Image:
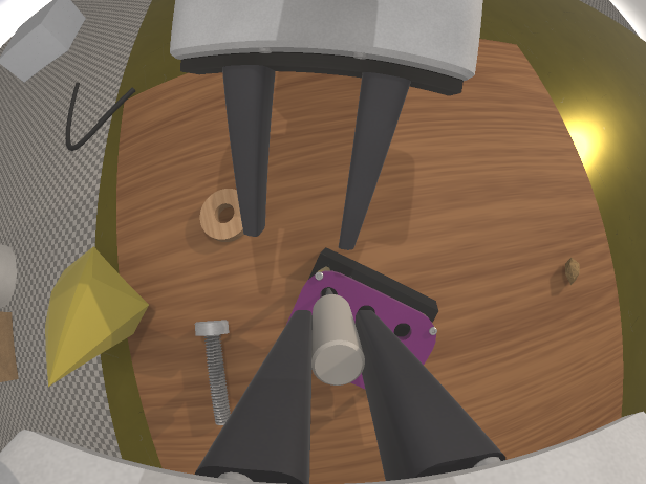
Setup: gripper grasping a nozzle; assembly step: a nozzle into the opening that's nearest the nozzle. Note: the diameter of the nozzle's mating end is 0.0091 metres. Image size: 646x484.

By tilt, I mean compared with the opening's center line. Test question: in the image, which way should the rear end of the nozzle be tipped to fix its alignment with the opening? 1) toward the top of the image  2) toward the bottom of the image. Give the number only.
1

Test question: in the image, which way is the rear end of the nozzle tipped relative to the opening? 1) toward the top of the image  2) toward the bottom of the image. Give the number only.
2

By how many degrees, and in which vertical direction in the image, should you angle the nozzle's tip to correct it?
9° down

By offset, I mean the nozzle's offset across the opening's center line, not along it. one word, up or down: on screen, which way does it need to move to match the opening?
down

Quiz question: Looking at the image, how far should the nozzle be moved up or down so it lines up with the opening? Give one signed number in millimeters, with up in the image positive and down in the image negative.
-3.7 mm

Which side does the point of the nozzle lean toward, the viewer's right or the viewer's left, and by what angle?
The viewer's left, 9°

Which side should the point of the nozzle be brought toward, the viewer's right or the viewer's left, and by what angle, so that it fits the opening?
The viewer's right, 9°
